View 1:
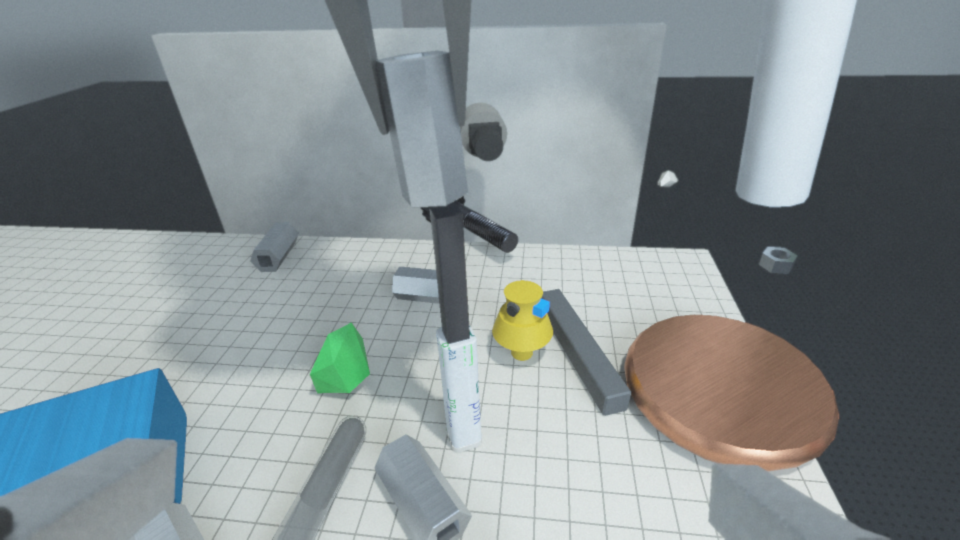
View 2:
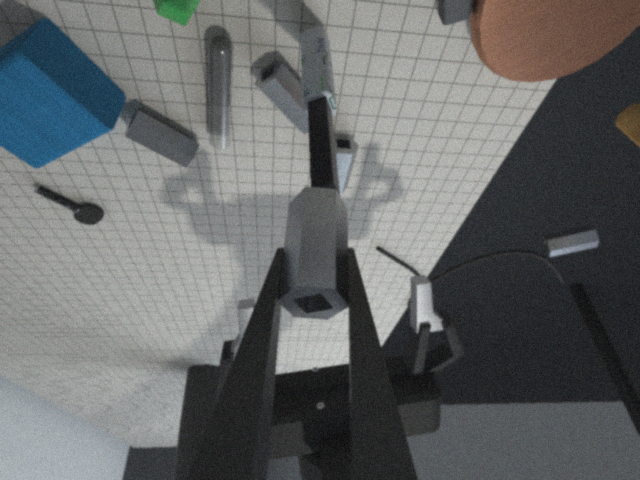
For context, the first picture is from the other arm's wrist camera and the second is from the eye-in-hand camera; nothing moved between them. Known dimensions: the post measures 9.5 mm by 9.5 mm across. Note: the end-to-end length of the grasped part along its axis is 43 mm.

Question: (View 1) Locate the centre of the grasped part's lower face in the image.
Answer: (435, 195)

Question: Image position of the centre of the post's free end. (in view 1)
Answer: (445, 210)

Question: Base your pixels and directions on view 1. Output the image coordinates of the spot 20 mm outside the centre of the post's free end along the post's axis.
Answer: (441, 154)

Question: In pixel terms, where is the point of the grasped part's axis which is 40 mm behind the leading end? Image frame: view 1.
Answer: (413, 67)

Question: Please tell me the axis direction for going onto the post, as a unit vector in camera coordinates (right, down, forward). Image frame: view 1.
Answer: [0.03, 0.83, 0.55]

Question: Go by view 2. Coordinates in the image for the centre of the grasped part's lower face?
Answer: (318, 205)

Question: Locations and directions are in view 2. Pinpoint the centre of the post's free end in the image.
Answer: (325, 193)

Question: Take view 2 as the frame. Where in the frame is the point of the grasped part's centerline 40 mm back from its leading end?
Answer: (313, 296)

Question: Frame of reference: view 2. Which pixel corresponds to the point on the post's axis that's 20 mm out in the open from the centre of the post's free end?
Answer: (328, 234)

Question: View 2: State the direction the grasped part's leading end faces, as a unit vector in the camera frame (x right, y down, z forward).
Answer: [0.03, -0.77, 0.63]

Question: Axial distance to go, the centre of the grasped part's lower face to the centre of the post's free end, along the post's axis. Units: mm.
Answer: 6.0 mm

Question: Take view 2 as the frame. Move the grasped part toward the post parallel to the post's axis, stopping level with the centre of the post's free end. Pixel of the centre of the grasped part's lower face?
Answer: (317, 194)

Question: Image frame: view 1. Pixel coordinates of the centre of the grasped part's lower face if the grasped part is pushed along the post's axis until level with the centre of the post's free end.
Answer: (436, 211)

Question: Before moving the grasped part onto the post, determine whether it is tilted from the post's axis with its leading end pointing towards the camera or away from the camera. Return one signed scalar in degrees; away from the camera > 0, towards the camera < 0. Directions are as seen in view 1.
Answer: -4

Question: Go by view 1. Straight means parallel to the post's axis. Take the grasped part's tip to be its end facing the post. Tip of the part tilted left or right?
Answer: Right

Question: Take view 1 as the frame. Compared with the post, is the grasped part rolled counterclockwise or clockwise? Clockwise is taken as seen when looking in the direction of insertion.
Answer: Counterclockwise
